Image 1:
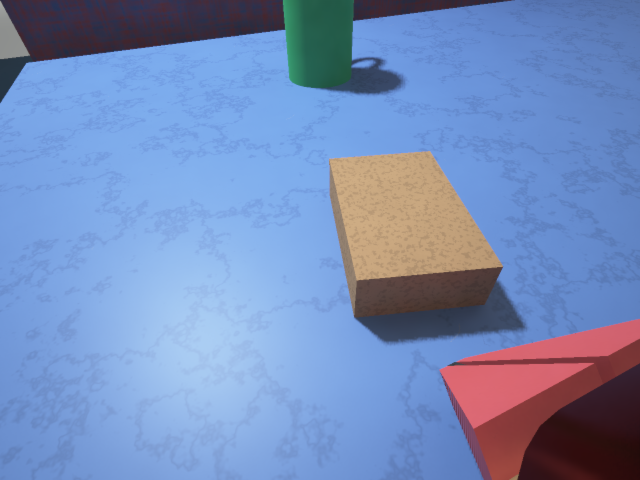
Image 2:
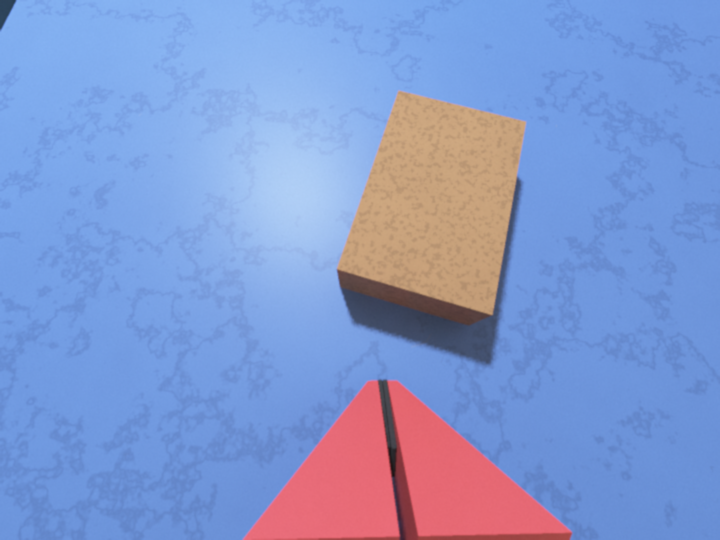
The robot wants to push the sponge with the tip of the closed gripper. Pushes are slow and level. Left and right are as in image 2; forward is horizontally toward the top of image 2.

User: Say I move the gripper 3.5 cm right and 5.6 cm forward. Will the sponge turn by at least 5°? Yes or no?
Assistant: Yes

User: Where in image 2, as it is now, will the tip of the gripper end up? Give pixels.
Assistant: (460, 254)

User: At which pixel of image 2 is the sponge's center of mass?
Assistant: (432, 204)

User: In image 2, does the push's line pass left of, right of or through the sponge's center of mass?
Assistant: Right of it

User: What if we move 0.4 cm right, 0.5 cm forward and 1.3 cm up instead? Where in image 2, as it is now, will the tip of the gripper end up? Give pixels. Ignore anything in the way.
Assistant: (397, 377)
